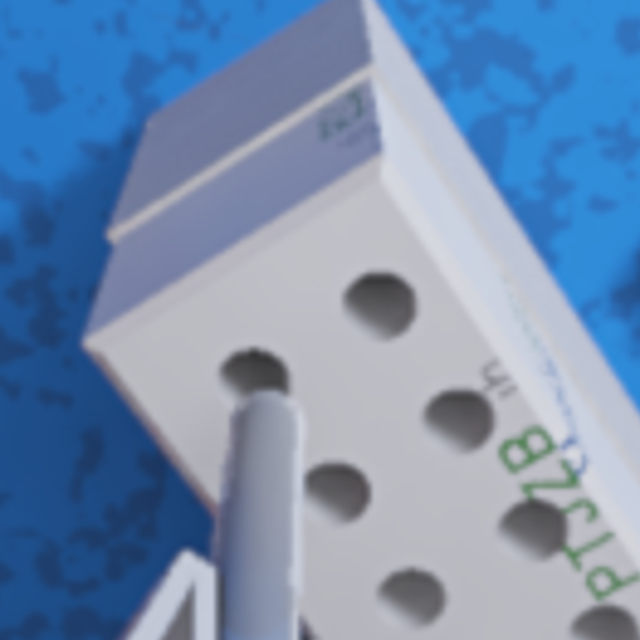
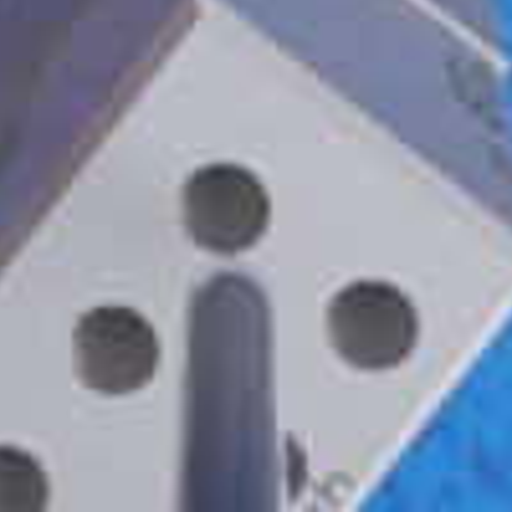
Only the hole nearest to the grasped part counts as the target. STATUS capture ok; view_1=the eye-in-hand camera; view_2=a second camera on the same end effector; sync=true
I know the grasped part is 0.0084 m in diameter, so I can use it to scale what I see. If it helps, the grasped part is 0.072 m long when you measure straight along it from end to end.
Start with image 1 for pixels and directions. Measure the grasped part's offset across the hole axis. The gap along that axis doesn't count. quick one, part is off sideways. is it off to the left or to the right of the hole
to the right
